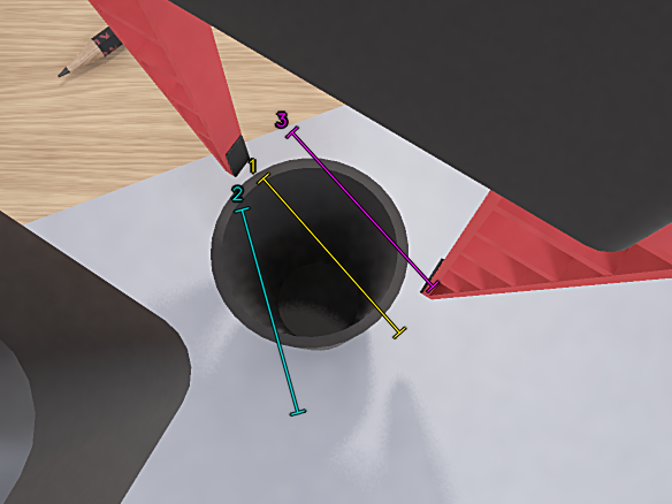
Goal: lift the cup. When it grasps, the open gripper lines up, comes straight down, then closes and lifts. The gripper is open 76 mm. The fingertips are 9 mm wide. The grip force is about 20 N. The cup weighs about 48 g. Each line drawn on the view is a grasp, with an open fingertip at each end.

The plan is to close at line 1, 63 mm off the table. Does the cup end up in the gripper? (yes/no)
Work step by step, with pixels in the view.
Open fingertips: (263, 178) and (399, 332)
Way in: clear.
The fingers overlap it by 23 mm from their tips.
Width at the pads: 60 mm
Once gripped, the pads press on it about 10° from head-on.
Weight: about 48 g
Center of mass: (315, 282), 9 mm horizontally from the middle of where it's gripped
The pads can hold that.
Answer: yes
